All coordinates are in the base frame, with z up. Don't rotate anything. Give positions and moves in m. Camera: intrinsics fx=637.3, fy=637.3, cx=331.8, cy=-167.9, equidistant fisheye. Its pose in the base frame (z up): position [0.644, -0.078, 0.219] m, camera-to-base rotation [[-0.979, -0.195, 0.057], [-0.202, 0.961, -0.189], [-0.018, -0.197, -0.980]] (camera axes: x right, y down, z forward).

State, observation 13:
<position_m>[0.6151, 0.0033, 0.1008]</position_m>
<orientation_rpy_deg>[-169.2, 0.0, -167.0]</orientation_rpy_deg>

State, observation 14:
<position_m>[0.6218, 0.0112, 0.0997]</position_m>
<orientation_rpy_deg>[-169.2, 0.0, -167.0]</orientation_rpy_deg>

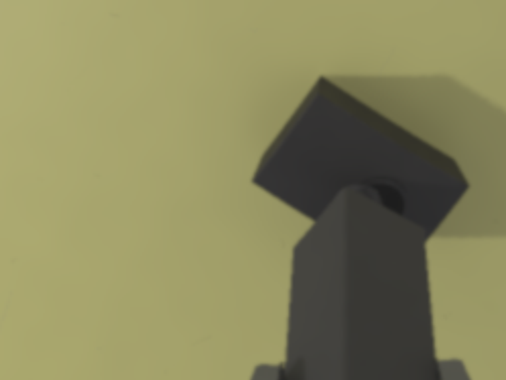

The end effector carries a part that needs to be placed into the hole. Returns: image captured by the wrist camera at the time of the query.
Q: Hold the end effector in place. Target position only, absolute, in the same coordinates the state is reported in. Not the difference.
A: [0.6218, 0.0112, 0.0997]

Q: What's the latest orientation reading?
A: [-169.2, 0.0, -167.0]
